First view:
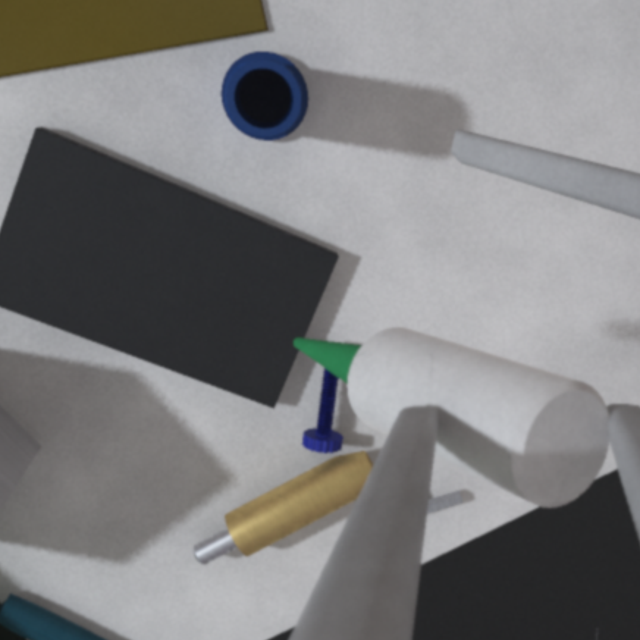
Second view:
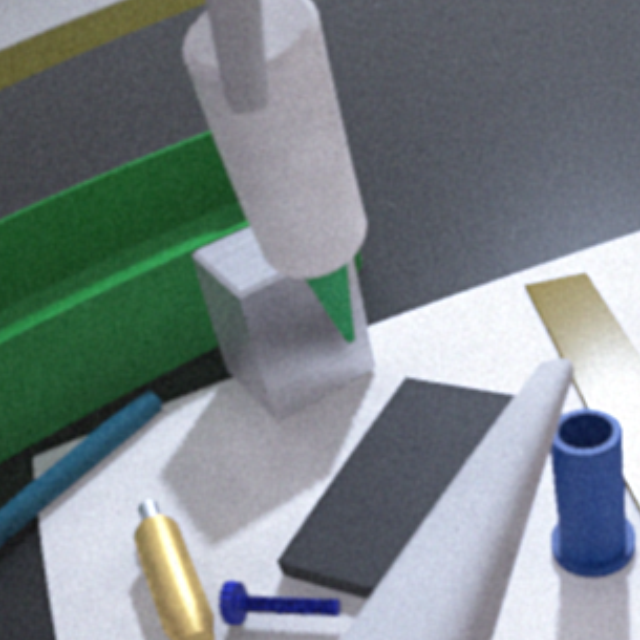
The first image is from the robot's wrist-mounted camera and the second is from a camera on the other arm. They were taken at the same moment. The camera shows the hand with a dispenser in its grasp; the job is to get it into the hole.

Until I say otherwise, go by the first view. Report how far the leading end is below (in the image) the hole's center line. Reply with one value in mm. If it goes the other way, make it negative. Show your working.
Leading end at [297, 342], hole at [264, 98]
Gap along the axis ≈ 30.1 mm
Pushed straight in, it lands at [294, 305]
Its miss has a component of 207.8 px down in the image
Scale that way ≈ 5.21 px/mm
Offset = 207.8 / 5.21 = 39.9 mm
So: 39.9
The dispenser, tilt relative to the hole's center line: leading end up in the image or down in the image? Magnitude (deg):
down, 1°
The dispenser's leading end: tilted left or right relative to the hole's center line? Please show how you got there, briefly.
Leading end at [297, 342]
50 mm back along its center line: [470, 409]
If it were straight, that would be at [307, 439]
The difference has a component of 168.1 px right
At about 7.69 px/mm, that's 168.1 / 7.69 = 21.9 mm
Its tail end leans asin(21.9 / 50) = 26° that way, so its leading end points left
So: left
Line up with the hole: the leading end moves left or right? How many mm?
left, 3.6 mm
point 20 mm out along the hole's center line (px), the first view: [262, 100]
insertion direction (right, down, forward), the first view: [-0.18, -0.30, 0.94]
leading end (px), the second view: [350, 338]
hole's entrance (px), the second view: [585, 430]
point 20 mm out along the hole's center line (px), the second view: [580, 347]
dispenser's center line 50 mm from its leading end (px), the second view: [282, 142]
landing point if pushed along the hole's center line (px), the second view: [382, 468]
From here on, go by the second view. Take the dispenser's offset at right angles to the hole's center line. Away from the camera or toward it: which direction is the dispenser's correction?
Away from the camera.
